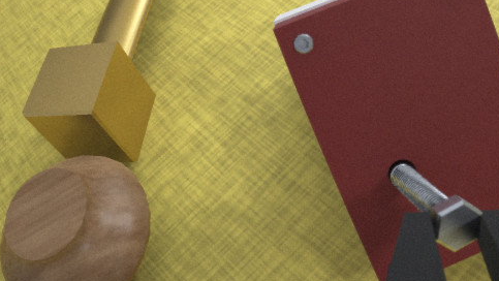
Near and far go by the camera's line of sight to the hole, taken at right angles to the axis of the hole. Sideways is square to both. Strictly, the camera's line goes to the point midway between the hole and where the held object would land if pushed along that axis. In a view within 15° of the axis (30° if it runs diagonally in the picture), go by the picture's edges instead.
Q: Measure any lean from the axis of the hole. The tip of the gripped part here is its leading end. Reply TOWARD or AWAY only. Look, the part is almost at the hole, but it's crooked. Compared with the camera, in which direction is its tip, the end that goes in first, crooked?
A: TOWARD
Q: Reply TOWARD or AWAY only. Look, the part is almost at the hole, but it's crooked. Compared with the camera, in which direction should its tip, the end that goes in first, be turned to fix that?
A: AWAY
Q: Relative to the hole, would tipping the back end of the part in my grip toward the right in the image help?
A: No
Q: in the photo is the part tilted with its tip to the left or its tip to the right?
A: left
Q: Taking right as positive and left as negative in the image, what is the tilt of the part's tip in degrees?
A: -7°
